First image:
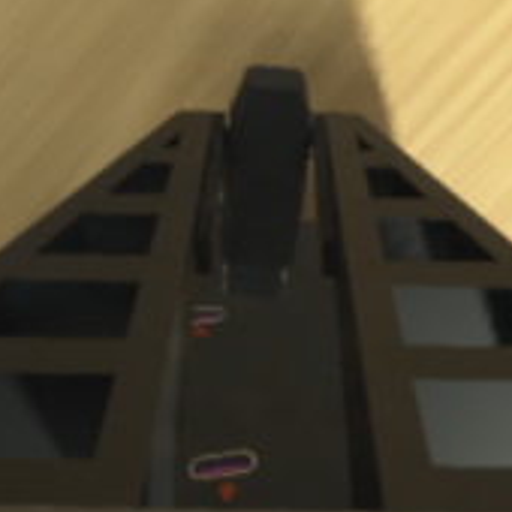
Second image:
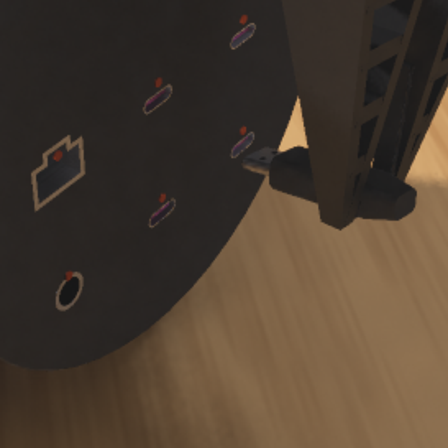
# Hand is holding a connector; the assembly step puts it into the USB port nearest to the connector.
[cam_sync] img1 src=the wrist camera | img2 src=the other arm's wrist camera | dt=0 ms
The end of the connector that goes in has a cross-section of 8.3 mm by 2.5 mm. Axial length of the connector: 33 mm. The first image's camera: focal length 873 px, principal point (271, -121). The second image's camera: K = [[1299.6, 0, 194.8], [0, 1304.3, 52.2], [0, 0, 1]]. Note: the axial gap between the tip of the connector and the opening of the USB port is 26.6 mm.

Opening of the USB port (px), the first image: (222, 465)
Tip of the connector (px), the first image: (252, 290)
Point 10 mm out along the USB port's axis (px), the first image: (222, 403)
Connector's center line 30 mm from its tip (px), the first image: (272, 99)
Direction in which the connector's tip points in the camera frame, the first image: [-0.09, 0.93, 0.35]
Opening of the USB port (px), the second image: (157, 99)
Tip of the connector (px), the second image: (254, 157)
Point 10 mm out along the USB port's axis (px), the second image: (197, 115)
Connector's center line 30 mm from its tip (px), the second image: (390, 199)
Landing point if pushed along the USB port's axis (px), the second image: (145, 110)
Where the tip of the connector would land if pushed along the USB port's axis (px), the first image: (250, 457)
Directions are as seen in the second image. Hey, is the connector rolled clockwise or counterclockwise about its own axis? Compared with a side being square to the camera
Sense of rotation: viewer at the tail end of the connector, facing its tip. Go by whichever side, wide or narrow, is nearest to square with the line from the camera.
Counterclockwise
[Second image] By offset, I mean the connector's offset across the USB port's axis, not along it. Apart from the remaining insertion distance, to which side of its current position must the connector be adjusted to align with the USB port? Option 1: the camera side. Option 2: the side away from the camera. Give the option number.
2
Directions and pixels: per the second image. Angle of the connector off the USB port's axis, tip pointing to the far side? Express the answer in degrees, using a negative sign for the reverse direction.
7
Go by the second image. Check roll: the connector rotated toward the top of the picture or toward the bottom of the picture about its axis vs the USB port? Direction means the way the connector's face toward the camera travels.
Up
